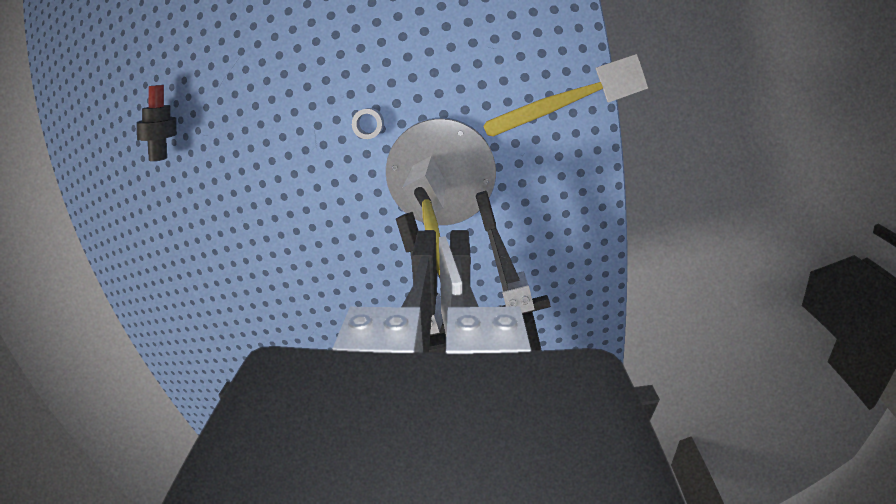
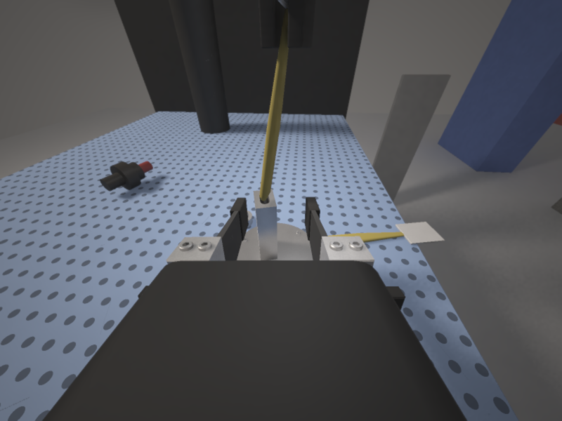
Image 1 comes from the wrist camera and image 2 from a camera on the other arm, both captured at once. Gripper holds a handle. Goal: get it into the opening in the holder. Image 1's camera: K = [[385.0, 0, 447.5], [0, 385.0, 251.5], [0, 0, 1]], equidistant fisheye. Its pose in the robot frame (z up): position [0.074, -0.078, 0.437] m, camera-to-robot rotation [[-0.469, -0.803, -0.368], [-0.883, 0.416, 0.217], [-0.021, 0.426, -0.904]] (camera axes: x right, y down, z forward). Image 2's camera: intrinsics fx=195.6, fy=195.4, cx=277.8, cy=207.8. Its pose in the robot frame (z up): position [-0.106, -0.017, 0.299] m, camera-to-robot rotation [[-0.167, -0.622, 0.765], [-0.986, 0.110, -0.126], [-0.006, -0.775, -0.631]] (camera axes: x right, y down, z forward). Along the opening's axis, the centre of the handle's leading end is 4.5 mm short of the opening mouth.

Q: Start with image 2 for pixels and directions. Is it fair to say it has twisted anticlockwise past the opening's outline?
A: No
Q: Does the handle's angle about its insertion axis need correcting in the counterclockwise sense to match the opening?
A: Yes.
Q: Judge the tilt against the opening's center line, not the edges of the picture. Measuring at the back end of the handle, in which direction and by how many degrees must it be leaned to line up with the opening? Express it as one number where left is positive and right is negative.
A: +9.0°
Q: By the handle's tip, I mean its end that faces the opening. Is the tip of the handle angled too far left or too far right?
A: Too far left
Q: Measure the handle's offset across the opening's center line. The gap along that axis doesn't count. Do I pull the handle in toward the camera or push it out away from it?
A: Push it out away from the camera, 6.0 mm.
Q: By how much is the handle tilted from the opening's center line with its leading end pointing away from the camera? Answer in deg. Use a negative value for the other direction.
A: -1.4
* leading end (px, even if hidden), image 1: [426, 208]
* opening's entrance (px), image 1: [422, 197]
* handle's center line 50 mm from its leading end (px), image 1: [432, 232]
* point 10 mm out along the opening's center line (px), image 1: [421, 202]
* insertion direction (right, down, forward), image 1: [0.02, -0.43, 0.90]
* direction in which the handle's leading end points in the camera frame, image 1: [-0.11, -0.34, 0.93]
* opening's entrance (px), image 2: [264, 198]
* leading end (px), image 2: [264, 198]
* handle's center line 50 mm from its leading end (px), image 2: [273, 130]
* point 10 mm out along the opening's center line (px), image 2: [263, 187]
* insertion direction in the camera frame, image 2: [0.01, 0.78, 0.63]
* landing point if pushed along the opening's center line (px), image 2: [264, 202]
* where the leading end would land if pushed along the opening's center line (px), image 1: [427, 206]
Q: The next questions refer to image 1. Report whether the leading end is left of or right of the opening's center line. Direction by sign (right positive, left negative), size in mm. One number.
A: 3.8
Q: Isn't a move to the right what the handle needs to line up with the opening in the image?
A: No
